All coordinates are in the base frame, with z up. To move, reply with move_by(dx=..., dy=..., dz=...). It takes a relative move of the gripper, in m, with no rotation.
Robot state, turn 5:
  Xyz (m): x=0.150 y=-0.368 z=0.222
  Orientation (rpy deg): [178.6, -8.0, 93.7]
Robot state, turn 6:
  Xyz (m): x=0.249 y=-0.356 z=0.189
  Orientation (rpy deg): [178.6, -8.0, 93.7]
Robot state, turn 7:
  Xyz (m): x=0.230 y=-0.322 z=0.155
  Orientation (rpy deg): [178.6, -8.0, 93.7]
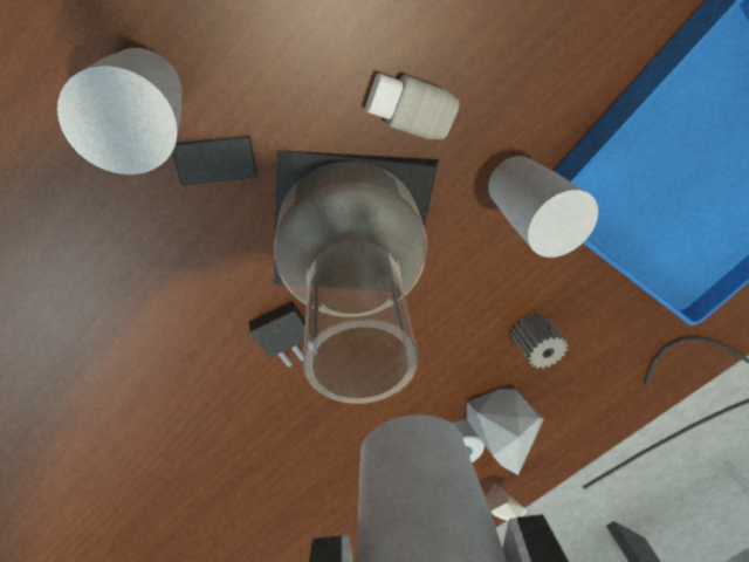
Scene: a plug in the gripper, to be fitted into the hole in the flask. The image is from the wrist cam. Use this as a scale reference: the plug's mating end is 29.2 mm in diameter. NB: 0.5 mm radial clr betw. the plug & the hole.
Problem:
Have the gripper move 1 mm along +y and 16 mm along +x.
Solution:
move_by(dx=0.016, dy=0.001, dz=0.000)

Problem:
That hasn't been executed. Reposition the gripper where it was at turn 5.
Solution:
move_by(dx=-0.080, dy=-0.046, dz=0.067)
